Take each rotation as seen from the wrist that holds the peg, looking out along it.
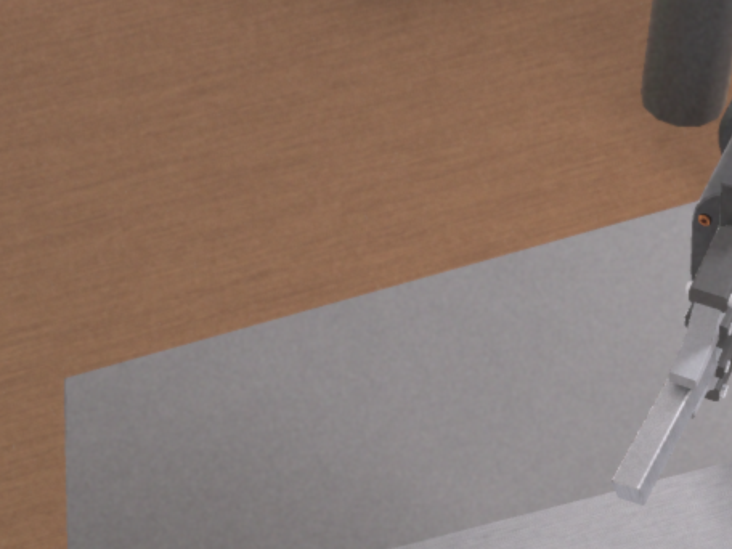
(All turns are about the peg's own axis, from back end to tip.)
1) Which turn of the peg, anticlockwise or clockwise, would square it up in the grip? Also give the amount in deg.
11.0° anticlockwise
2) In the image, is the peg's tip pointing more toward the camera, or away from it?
Toward
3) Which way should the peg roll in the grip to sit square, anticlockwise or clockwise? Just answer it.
Anticlockwise
